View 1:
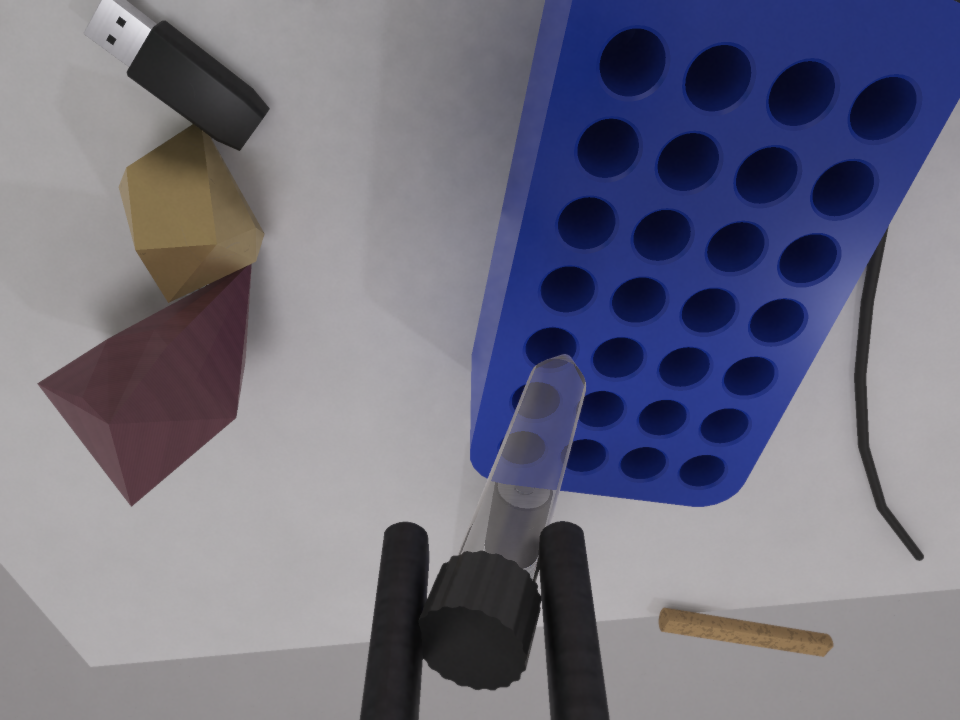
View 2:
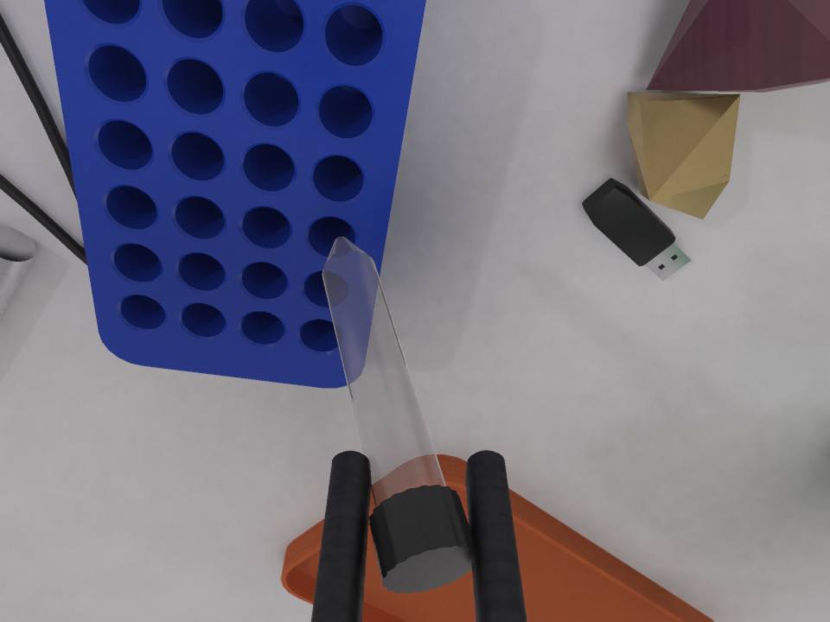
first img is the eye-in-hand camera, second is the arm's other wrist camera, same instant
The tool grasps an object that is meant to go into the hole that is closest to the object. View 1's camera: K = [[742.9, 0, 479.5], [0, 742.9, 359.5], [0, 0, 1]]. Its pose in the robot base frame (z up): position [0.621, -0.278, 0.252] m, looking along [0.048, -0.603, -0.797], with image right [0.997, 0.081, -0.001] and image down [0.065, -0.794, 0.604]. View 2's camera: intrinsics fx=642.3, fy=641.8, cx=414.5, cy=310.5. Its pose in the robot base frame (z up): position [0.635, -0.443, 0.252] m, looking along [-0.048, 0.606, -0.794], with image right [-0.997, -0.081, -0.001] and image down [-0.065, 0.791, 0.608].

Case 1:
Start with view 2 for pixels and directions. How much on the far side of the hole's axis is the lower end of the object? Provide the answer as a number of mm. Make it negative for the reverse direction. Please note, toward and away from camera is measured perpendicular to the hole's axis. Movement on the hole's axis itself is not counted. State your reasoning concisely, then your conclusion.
View 2: leading end at (340, 241), hole at (337, 180)
View 1: leading end at (565, 360), hole at (568, 291)
Let g be the gap along the axis, d the offset away from view 2's camera, and s the offset to the right in view 2
s ≈ 3.4 mm
In view 2 it looks 12.7 mm out along the axis: 0.45 g + 0.89 d - 0.02 s = 12.7
In view 1 it looks 13.8 mm out along the axis: 0.54 g - 0.76 d - 0.37 s = 13.8
Solving: g = 28.1 mm, d = 0.1 mm
Final answer: 0.1
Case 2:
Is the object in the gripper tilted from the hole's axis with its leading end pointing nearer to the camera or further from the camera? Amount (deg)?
5° nearer
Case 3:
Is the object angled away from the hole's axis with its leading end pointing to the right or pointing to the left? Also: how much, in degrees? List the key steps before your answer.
Leading end at (340, 241)
50 mm back along its center line: (391, 427)
If it were straight, that would be at (311, 406)
The difference has a component of 84.9 px to the right
At about 6.13 px/mm, that's 84.9 / 6.13 = 13.8 mm
Its tail end leans asin(13.8 / 50) = 16° that way, so its leading end points to the left
Final answer: 16° left
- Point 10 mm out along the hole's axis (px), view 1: (572, 315)
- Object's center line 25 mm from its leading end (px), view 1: (543, 425)
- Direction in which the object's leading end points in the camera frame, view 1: [0.25, -0.47, 0.85]
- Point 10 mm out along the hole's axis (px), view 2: (333, 199)
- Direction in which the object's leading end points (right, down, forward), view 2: [-0.25, -0.70, 0.67]
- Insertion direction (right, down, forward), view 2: [0.00, -0.61, 0.79]
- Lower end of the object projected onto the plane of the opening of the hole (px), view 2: (351, 184)
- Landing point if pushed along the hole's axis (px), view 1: (554, 288)
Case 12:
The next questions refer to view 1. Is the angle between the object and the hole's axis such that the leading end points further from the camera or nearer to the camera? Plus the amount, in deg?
11° further
